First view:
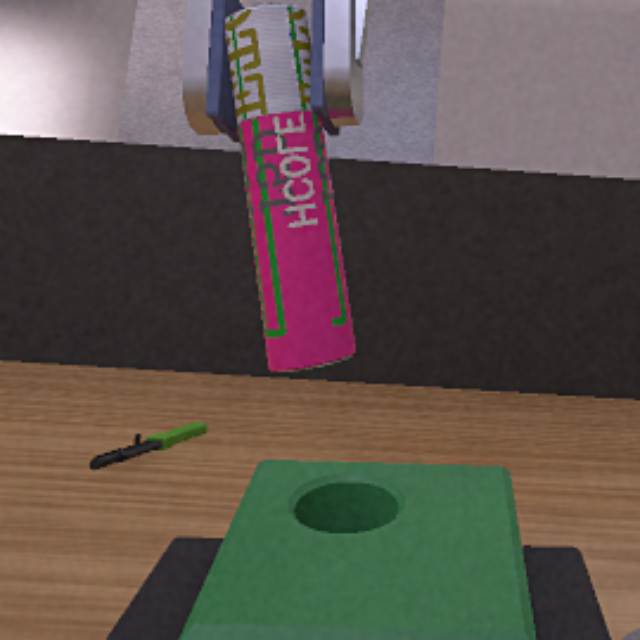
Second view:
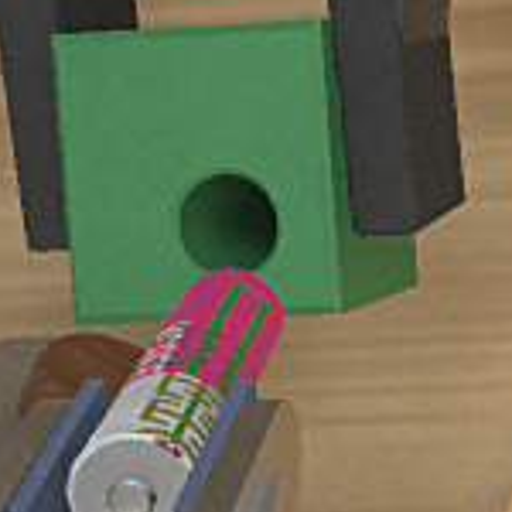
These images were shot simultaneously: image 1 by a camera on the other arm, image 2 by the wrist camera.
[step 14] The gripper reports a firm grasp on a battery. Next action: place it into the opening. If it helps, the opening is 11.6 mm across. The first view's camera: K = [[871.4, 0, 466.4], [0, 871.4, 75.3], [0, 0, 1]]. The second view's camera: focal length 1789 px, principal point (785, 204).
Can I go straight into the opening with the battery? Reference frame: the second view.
No. Tilt the battery's rear end 14.4° up in the image and 9.6° away from the camera, pivoting on its tip. Shift the battery 9 mm up in the image and 4 mm away from the camera. Then guide it straight in.
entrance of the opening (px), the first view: (347, 501)
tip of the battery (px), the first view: (313, 363)
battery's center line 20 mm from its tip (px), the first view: (290, 198)
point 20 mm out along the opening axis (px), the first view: (353, 324)
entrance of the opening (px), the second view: (225, 226)
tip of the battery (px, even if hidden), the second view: (232, 315)
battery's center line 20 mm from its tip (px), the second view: (193, 385)
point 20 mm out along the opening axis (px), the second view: (141, 242)
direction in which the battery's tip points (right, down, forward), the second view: [-0.11, -0.27, 0.96]
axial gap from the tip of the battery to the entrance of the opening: 12 mm
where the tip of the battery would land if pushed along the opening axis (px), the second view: (278, 300)
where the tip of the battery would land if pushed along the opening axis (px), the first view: (309, 463)
